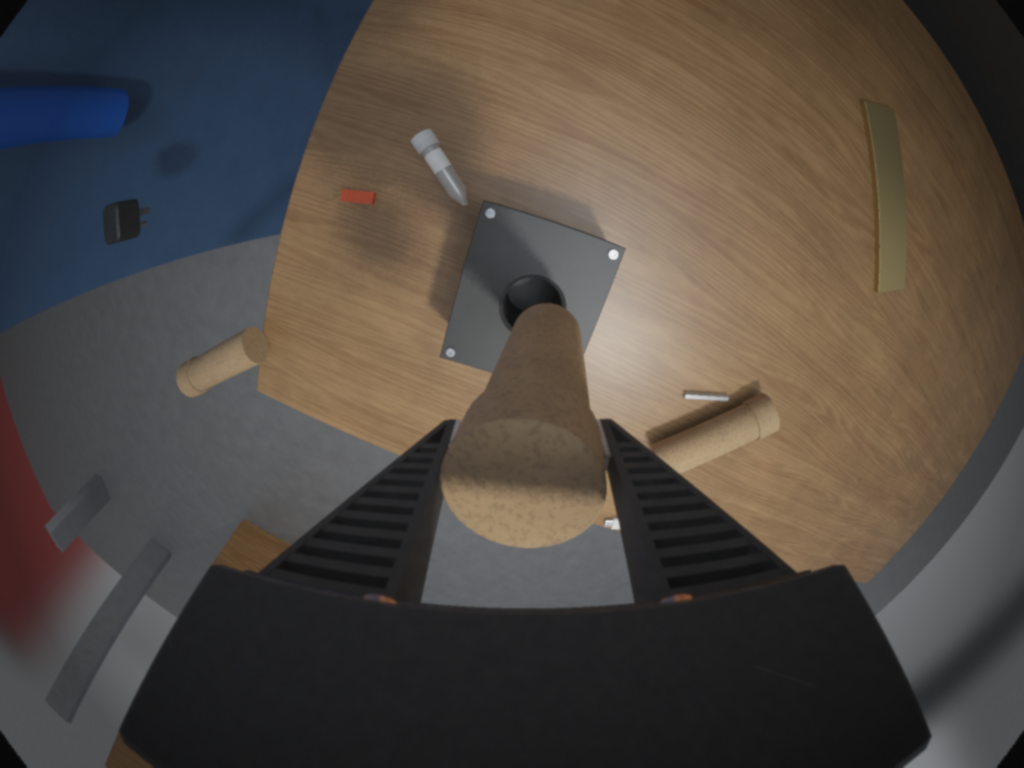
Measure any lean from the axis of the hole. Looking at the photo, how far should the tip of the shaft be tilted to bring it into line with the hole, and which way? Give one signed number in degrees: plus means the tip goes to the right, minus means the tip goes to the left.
-5°

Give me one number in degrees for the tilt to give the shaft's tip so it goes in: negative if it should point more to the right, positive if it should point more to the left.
+5°

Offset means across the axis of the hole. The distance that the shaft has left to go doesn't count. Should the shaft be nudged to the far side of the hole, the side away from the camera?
No

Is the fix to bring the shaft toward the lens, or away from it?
Toward the lens, 4 mm.

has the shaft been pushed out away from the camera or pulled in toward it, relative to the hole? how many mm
pushed out away from the camera, 4 mm

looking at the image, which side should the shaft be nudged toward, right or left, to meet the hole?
left

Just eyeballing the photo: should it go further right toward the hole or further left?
It should go further left.

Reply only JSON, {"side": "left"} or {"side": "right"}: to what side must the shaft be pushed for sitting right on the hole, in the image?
{"side": "left"}

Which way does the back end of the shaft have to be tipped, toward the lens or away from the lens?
Away from the lens

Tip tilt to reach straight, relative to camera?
2° toward the camera.

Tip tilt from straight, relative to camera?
2° away from the camera.
